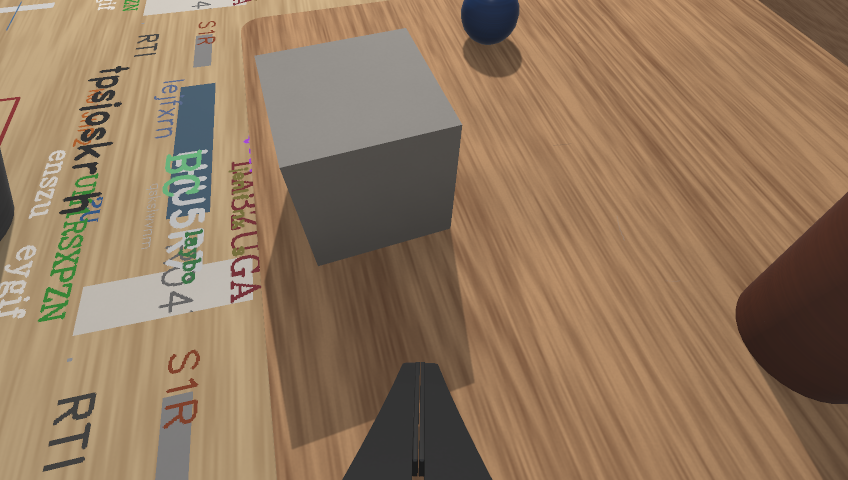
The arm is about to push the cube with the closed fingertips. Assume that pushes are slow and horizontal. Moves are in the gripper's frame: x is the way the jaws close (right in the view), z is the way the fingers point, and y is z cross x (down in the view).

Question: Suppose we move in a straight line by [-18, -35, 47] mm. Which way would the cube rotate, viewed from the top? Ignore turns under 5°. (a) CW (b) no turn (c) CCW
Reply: b
